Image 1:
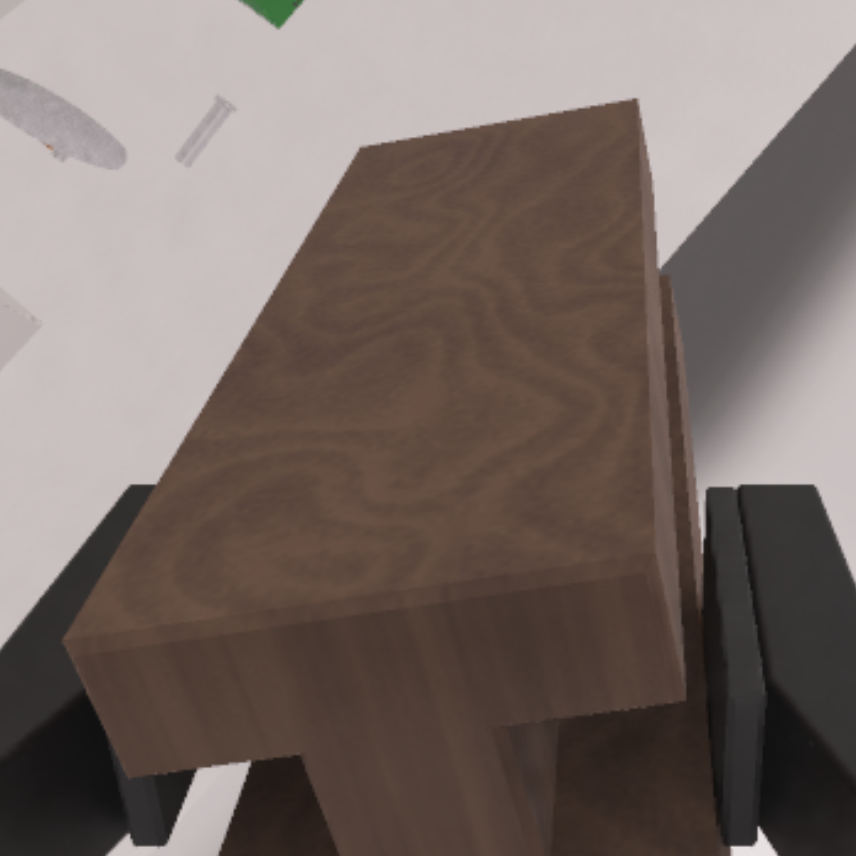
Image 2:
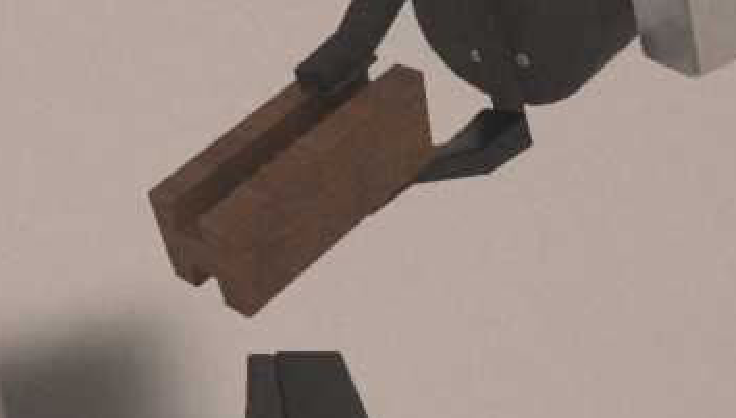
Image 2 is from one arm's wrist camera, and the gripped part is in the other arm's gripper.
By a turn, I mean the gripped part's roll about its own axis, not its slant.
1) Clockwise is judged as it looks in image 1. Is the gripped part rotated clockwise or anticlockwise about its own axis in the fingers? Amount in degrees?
Anticlockwise, 10°
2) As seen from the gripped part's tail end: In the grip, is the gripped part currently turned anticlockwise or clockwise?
Anticlockwise
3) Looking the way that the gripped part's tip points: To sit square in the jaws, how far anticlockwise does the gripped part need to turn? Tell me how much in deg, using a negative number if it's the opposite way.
-10
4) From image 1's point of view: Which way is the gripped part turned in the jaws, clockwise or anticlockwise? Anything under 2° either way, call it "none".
Anticlockwise
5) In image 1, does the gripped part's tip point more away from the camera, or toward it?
Away
